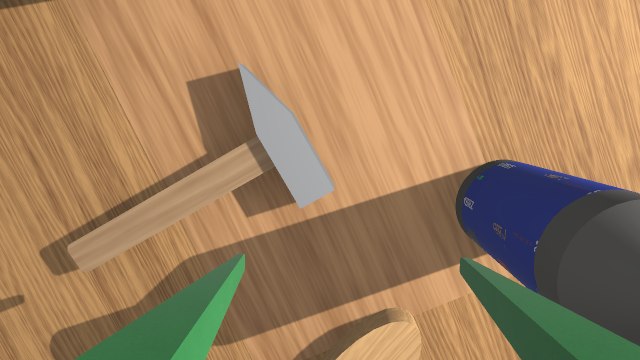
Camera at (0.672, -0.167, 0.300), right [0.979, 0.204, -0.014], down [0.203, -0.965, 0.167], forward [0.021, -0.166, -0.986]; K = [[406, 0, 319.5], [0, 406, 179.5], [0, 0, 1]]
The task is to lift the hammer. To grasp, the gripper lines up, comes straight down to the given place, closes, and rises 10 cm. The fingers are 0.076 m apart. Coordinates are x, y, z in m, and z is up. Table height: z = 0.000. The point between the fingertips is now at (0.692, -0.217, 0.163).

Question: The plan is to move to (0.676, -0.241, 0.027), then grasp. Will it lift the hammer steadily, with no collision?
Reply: No
